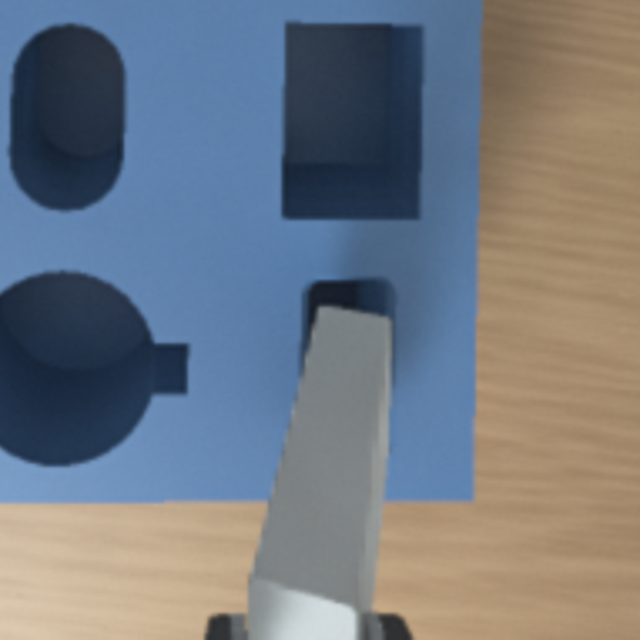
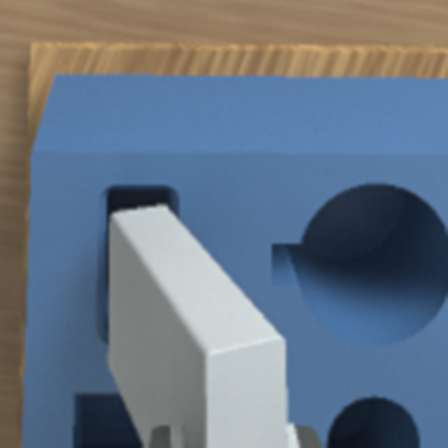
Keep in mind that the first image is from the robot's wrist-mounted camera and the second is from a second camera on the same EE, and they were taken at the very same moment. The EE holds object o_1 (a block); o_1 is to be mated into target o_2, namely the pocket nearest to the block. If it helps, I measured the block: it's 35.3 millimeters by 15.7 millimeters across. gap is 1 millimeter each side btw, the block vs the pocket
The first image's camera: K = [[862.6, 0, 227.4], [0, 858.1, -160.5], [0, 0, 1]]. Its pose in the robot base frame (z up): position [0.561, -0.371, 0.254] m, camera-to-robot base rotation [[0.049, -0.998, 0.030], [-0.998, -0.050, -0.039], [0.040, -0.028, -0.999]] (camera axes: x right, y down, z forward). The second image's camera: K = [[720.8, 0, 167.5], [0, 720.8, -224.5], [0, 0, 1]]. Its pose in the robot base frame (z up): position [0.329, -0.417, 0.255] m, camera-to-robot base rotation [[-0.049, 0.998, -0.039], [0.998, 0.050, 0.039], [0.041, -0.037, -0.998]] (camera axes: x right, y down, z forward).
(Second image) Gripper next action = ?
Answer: Tilt the block's back end 17 deg to the left and 8 deg further from the camera, pivoting on its tip. Then slide it straight in.
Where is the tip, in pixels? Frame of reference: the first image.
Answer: (352, 387)
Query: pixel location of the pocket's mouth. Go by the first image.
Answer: (347, 369)
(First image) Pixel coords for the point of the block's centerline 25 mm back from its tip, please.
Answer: (336, 484)
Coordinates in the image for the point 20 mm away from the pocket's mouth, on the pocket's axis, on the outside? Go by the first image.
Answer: (365, 428)
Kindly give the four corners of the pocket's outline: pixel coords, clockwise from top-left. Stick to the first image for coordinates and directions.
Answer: (310, 284), (388, 284), (385, 454), (306, 454)
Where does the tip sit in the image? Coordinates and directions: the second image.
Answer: (138, 285)
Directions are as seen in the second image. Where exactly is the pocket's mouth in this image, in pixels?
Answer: (138, 264)
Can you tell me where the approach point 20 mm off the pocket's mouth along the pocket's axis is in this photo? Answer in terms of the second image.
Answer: (138, 318)
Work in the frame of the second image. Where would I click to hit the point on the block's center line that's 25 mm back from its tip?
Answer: (173, 339)
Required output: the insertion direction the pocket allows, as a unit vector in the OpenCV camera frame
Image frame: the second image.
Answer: [-0.04, 0.04, 1.00]
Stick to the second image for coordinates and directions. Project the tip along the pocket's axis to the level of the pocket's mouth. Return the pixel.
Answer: (138, 266)
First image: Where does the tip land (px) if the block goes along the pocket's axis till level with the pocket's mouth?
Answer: (346, 367)
